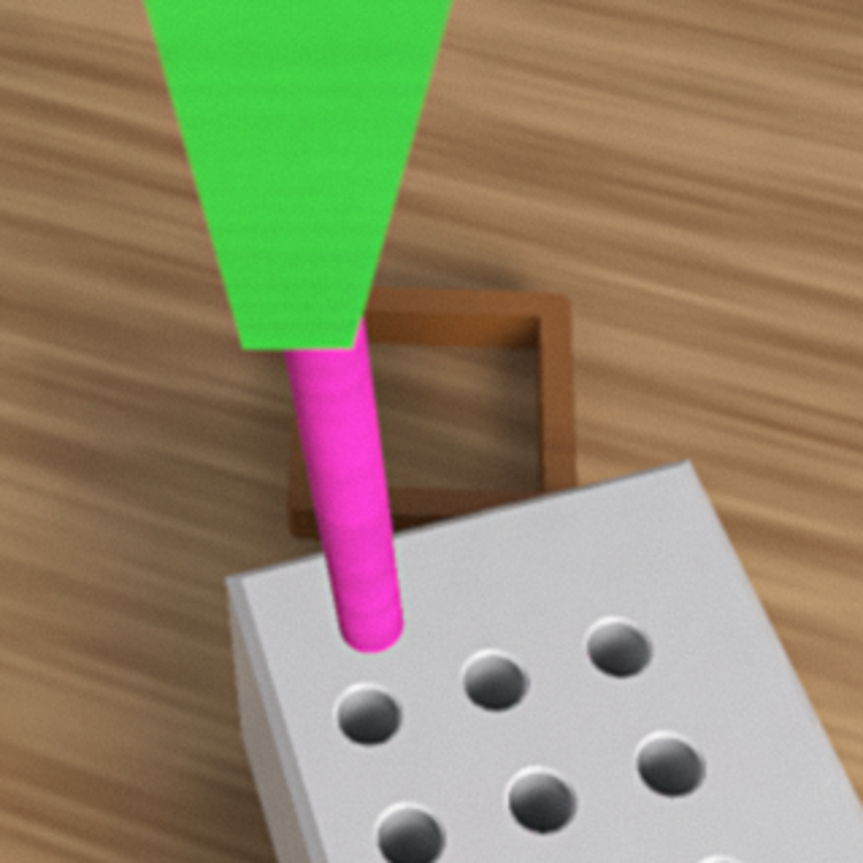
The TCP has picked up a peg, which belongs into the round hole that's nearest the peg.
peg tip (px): (371, 624)
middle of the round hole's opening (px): (368, 714)
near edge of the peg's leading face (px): (370, 653)
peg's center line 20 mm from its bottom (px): (351, 504)
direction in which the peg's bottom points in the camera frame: [0.12, 0.58, 0.81]
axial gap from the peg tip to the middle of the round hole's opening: 18 mm
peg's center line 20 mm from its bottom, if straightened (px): (374, 501)
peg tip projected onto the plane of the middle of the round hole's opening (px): (369, 713)
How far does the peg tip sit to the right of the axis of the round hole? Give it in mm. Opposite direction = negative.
0
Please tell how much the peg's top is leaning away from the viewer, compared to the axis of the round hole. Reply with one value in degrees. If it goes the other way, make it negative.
-1
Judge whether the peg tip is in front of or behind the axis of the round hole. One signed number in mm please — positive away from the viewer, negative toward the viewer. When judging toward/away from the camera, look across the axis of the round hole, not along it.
0
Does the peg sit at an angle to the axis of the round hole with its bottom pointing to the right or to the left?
right
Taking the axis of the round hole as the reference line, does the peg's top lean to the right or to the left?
left
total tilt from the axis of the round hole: 5°
